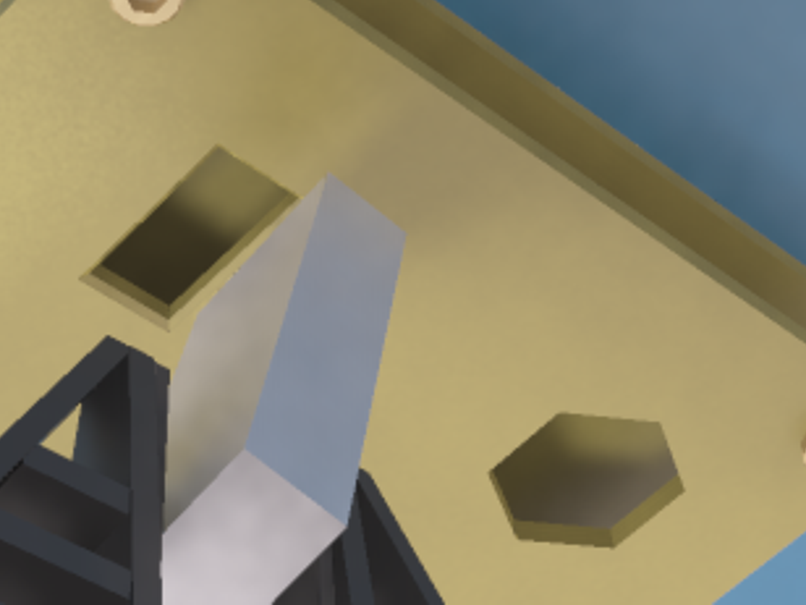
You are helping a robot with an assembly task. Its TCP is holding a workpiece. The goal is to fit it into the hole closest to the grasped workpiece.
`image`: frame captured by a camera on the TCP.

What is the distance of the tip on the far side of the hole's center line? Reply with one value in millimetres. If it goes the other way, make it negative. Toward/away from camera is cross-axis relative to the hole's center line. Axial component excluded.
-4
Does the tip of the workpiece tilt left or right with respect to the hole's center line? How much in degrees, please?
9 deg right
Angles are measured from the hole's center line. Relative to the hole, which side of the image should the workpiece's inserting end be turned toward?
Left
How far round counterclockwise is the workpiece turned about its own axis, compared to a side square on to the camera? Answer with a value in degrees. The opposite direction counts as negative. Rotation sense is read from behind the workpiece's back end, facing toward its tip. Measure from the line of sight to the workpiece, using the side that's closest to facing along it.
-24
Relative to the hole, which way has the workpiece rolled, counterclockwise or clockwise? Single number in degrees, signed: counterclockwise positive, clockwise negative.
2
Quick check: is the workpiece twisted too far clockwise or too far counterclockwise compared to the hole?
counterclockwise
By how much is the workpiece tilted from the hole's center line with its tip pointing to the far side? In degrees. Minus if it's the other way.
13
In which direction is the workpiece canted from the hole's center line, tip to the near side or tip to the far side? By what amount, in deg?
13 deg to the far side
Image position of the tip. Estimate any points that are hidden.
[301, 274]
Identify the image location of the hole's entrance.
[193, 240]
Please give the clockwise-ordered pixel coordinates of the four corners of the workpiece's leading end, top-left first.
[328, 171], [406, 233], [274, 373], [197, 313]
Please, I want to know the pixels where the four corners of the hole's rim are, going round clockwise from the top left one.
[88, 278], [219, 151], [298, 202], [168, 325]
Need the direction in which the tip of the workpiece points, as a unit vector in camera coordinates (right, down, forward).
[0.05, -0.27, 0.96]
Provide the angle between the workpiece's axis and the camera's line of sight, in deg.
30
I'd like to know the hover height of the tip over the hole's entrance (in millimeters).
8
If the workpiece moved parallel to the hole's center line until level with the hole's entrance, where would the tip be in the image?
[300, 190]
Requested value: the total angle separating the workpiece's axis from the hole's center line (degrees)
16
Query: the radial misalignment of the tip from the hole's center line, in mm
8
